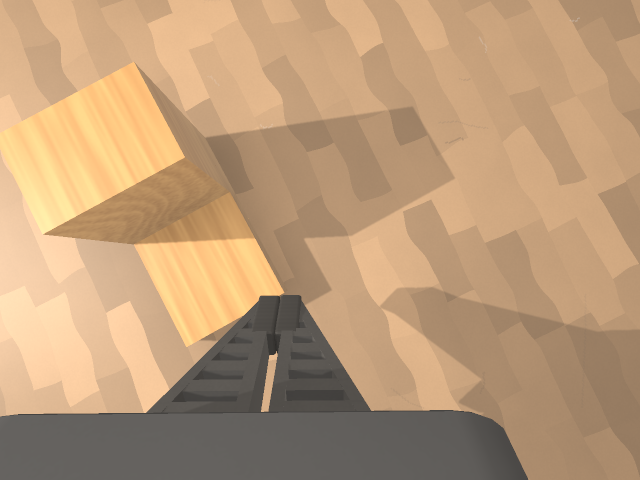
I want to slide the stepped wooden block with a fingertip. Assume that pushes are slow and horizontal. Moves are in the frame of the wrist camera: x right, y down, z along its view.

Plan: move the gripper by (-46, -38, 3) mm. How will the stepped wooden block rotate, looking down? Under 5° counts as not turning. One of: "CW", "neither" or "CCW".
neither

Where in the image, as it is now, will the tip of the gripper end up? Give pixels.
(152, 197)

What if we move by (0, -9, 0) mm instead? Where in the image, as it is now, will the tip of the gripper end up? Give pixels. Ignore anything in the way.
(281, 279)

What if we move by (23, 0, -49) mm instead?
(367, 350)

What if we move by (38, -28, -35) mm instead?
(421, 220)

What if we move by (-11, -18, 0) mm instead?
(249, 252)

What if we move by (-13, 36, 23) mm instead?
(254, 382)

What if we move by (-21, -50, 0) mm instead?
(220, 159)
